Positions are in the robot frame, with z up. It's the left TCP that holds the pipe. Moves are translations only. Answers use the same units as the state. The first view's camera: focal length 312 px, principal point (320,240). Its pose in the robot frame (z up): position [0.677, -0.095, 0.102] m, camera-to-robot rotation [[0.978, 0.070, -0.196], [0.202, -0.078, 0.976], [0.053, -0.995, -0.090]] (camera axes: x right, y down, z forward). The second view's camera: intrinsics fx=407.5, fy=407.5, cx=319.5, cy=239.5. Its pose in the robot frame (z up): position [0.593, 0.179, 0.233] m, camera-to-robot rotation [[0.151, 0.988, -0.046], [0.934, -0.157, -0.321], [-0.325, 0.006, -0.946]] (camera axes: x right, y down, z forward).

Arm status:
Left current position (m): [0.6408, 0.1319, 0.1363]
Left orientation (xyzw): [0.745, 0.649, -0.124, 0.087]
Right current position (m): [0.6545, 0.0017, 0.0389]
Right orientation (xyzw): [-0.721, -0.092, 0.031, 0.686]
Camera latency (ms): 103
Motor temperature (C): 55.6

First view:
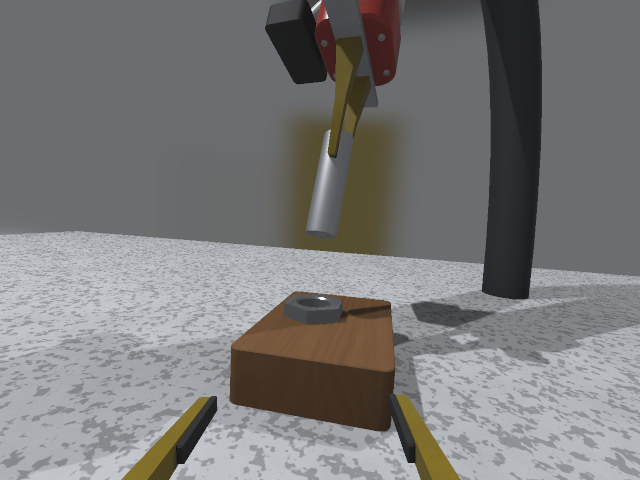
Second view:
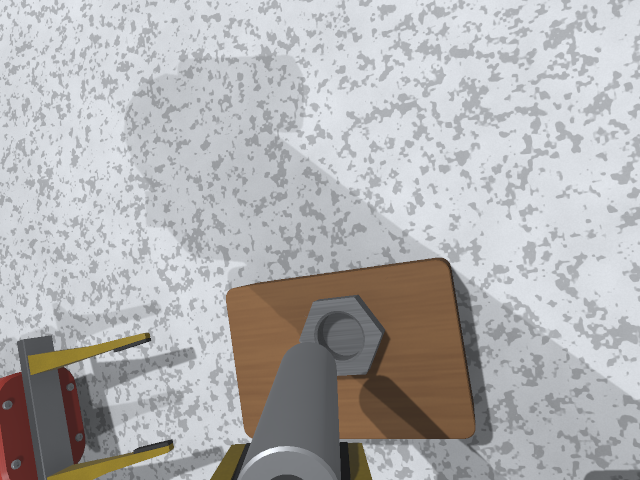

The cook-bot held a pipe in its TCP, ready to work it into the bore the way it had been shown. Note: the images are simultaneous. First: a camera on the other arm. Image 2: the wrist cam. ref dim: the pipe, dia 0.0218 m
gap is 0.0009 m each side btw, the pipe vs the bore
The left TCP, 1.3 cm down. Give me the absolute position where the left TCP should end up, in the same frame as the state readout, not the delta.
[0.6408, 0.1319, 0.1233]
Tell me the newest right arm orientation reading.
[-0.721, -0.092, 0.031, 0.686]
